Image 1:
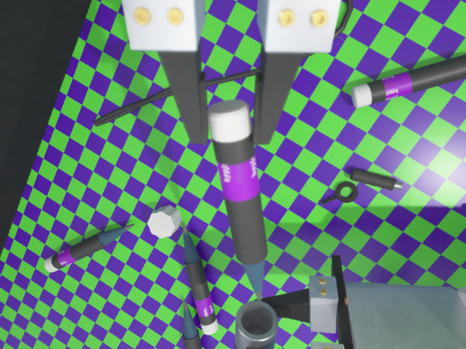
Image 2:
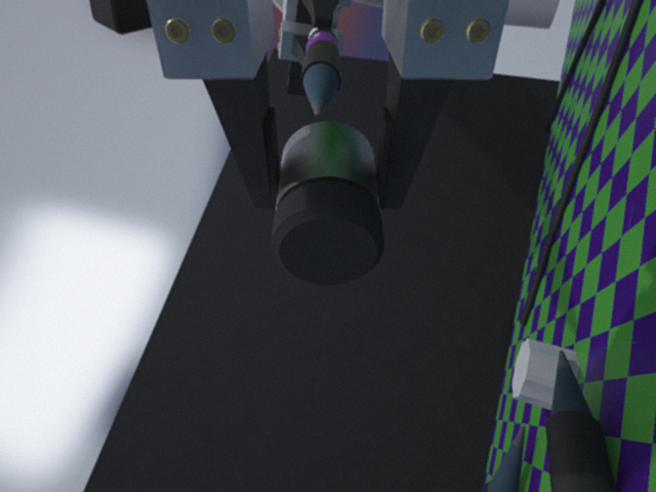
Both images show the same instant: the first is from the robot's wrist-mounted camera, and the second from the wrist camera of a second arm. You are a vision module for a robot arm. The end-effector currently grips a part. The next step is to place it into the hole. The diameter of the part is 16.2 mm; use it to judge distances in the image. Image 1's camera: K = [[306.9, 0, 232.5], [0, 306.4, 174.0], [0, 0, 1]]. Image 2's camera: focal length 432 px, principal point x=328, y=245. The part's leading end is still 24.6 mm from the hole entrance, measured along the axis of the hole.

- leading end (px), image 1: x=259, y=299
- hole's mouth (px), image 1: x=256, y=319
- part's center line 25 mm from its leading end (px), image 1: x=254, y=270
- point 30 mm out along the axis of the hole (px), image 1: x=259, y=289
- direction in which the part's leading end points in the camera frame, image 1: [0.15, 0.84, 0.52]
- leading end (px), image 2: x=318, y=116
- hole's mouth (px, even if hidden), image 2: x=327, y=161
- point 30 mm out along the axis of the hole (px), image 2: x=327, y=109
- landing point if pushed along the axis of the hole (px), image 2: x=317, y=159
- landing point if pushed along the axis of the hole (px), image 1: x=257, y=324
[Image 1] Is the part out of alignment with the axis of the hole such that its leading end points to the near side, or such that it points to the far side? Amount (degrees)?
near side, 0.5°
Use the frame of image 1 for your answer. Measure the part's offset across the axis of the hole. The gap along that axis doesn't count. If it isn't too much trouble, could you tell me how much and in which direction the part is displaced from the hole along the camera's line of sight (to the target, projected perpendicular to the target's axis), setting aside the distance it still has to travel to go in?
3.1 mm toward the camera
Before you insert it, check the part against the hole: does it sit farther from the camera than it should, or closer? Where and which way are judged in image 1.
Closer
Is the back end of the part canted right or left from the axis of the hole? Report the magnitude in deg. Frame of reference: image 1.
left, 9.6°
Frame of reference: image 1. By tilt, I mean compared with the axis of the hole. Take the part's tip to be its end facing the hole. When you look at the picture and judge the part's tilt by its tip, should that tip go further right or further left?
The tip should go further left.
